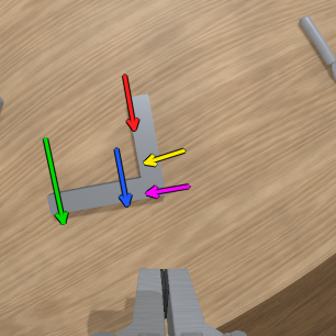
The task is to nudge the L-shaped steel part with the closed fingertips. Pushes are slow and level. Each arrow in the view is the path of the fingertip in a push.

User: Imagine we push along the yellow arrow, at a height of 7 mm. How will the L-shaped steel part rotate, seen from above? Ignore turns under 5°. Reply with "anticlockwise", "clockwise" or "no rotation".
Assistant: no rotation
